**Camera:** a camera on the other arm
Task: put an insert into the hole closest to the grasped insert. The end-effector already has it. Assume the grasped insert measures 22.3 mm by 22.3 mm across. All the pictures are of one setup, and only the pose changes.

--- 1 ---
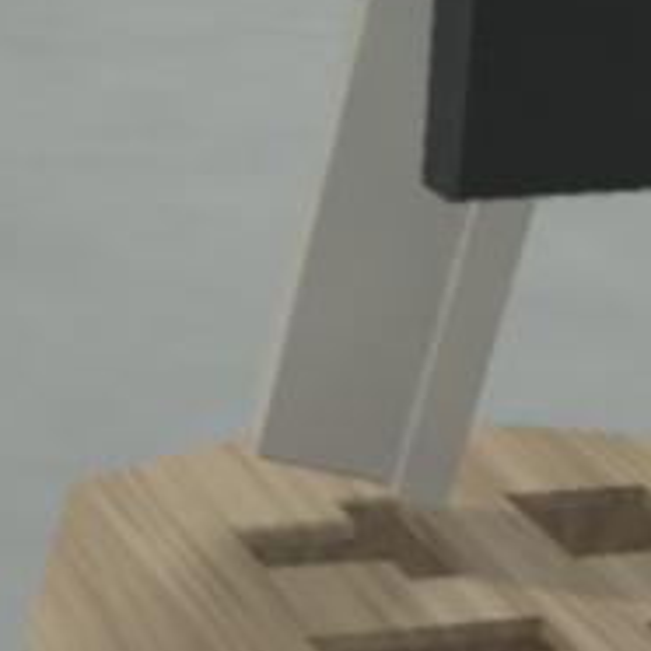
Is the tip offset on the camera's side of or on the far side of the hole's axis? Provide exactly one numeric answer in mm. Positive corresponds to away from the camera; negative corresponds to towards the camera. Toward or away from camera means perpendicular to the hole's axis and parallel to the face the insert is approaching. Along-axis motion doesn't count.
2.7
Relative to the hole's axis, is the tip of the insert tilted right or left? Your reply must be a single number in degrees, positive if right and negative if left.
-10

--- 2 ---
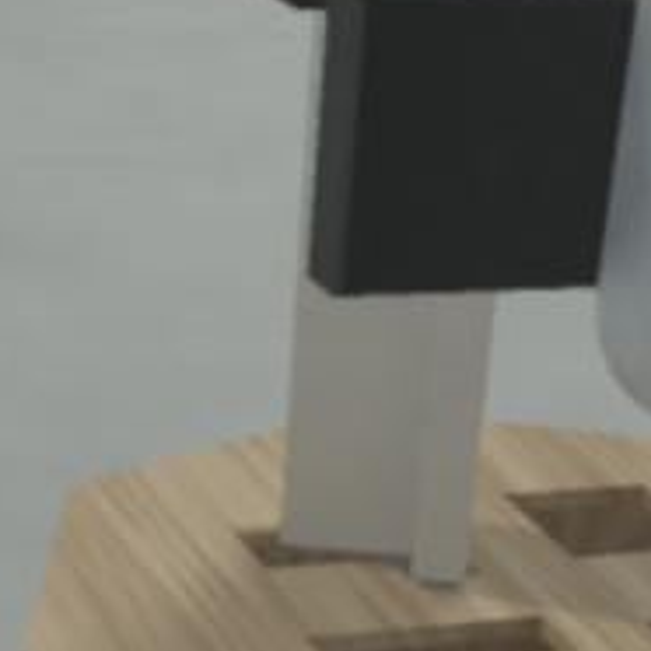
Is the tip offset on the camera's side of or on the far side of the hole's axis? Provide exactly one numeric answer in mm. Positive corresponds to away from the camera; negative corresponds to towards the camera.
-0.5
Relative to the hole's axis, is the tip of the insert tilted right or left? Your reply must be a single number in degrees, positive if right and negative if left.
0

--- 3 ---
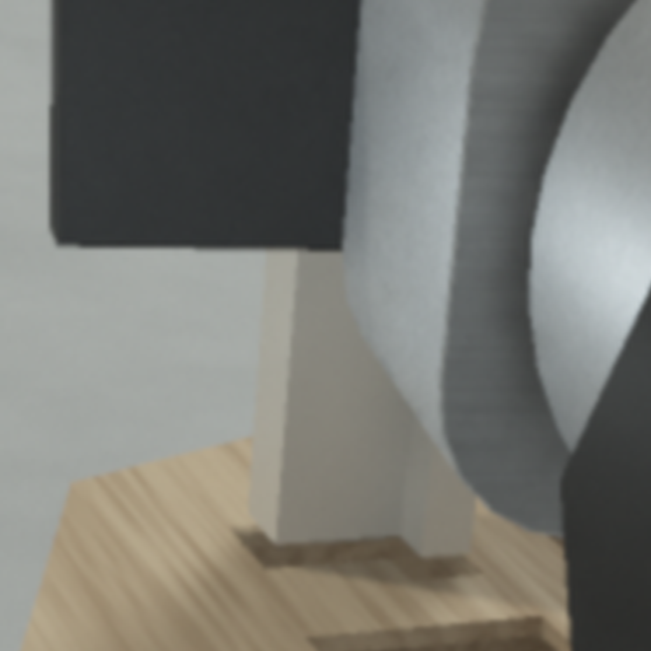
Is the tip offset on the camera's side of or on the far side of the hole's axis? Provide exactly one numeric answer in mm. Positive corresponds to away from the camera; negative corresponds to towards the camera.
-0.5
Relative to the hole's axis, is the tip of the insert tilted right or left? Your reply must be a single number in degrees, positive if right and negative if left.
0

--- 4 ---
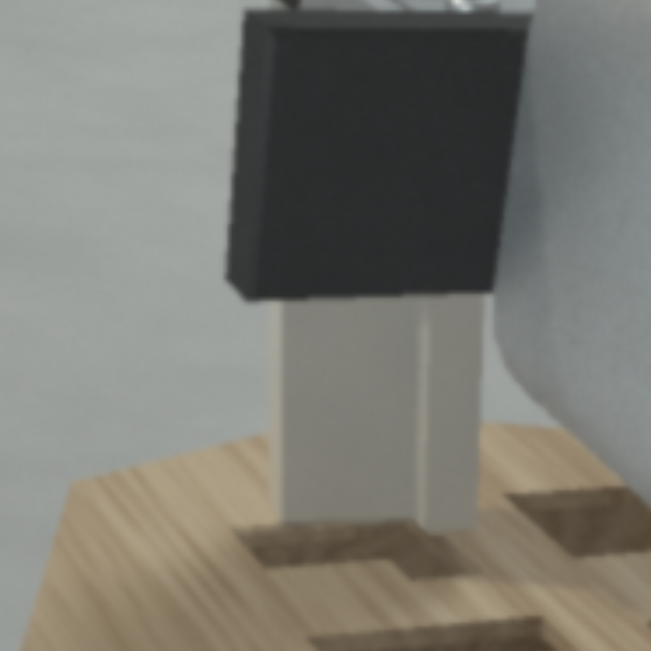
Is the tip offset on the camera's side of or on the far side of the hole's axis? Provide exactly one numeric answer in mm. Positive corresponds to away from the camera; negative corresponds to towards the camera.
1.8
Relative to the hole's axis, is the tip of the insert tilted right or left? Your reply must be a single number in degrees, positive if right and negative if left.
4

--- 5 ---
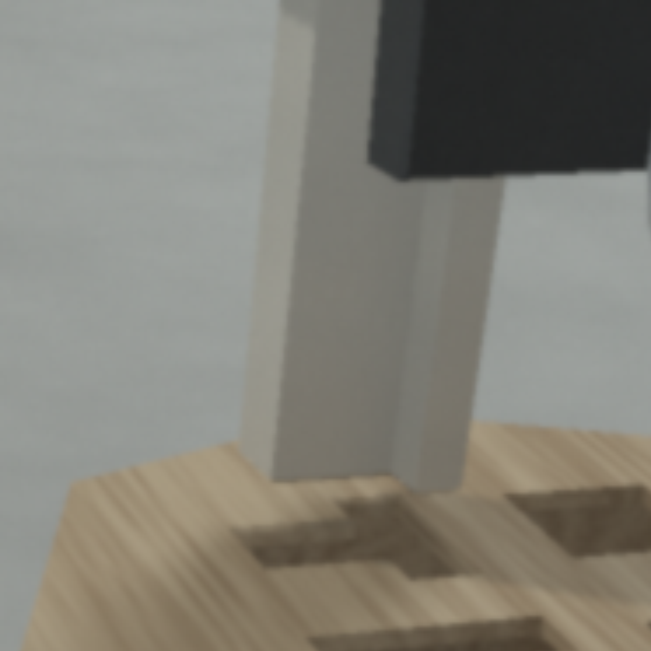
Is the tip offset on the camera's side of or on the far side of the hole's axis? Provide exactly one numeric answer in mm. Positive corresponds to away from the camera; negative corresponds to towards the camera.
5.5
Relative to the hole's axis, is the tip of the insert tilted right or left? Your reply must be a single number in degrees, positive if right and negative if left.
-2

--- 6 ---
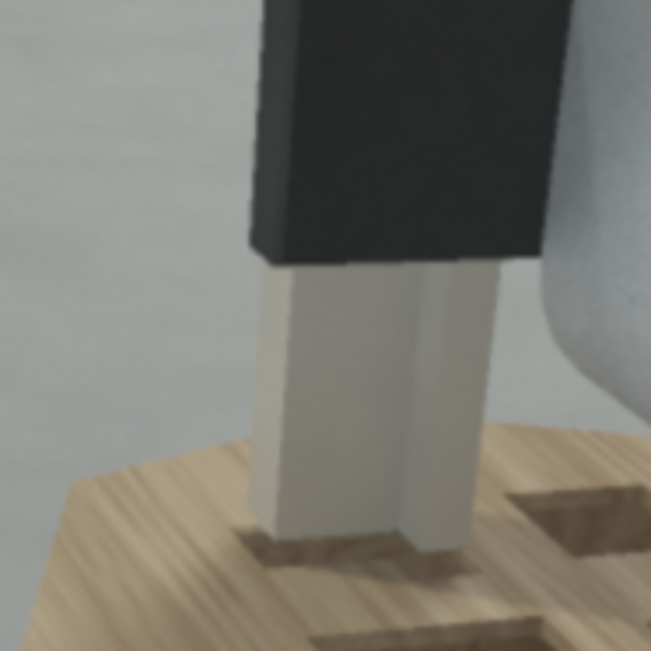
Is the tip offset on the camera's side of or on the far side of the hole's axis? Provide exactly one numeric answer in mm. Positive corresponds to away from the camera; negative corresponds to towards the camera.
0.0
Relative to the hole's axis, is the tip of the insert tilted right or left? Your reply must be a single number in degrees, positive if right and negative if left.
0

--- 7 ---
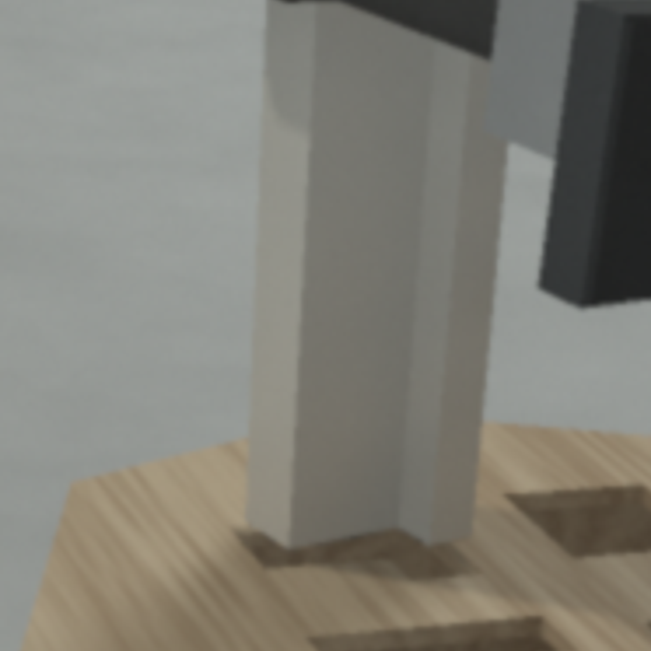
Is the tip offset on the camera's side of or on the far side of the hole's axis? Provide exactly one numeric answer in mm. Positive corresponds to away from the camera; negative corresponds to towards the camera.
2.2
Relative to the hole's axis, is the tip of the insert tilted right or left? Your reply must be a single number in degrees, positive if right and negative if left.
1

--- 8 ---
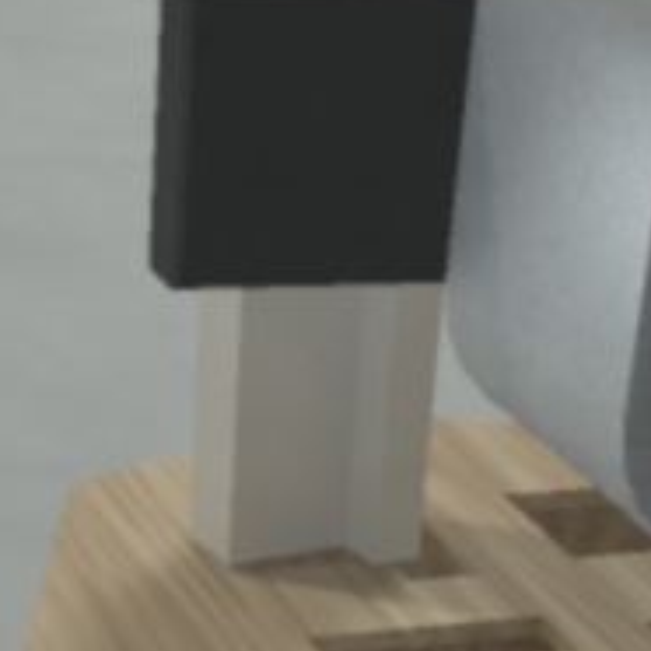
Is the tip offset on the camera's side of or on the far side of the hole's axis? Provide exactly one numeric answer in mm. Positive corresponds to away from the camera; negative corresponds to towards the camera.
-2.8
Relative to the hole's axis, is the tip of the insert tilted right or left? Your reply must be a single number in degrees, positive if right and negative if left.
1
